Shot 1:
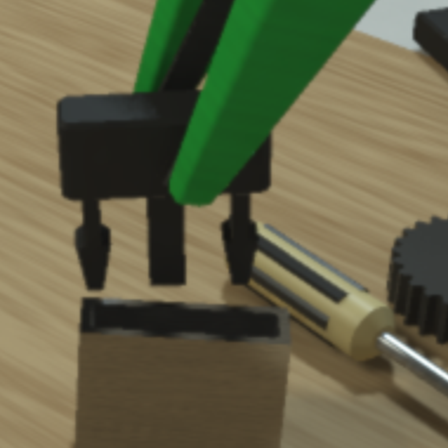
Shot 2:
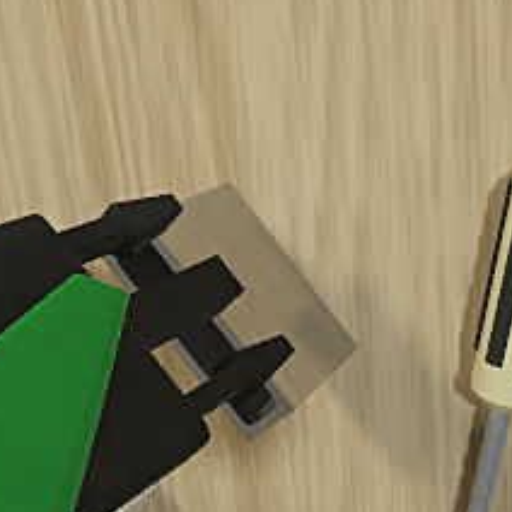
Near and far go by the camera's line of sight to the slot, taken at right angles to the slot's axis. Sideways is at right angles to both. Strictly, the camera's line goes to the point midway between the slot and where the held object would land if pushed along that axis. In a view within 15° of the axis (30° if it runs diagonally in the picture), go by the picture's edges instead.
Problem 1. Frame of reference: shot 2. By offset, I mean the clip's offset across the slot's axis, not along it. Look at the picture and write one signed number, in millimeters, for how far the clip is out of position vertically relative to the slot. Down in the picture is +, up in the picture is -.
-5 mm
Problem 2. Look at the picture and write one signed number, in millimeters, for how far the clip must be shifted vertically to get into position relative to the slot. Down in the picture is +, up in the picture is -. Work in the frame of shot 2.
+5 mm
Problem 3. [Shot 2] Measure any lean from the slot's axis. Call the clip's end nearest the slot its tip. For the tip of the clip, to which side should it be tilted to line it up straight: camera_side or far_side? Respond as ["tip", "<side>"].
["tip", "far_side"]
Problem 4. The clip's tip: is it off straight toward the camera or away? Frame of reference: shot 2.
Toward, by 8°.
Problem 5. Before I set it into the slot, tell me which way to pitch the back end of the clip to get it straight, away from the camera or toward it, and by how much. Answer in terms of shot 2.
Toward the camera by 8°
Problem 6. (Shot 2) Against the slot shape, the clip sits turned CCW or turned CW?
CCW
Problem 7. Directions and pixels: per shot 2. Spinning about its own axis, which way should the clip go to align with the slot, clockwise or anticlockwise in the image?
It should go clockwise.
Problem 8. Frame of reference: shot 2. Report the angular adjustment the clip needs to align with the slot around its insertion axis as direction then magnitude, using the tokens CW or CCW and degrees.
CW 3
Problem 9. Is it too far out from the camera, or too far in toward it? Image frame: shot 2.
Too far in toward the camera, 11 mm.
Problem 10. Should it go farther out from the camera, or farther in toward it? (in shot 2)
Farther out from the camera, 11 mm.
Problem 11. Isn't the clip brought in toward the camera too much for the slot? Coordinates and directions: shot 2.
Yes
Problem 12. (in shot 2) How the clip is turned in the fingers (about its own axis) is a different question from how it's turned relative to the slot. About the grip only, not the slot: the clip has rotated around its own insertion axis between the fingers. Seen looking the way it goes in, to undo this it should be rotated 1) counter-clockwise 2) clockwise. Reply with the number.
1
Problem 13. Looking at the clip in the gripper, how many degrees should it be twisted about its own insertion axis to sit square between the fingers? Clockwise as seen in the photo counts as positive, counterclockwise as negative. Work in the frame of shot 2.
-18°
